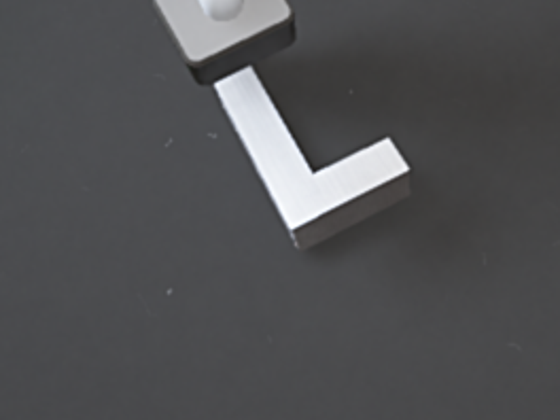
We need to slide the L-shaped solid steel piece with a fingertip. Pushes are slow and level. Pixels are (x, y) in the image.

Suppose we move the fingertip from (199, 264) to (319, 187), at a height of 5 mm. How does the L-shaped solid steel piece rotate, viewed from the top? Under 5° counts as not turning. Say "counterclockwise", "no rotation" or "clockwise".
counterclockwise
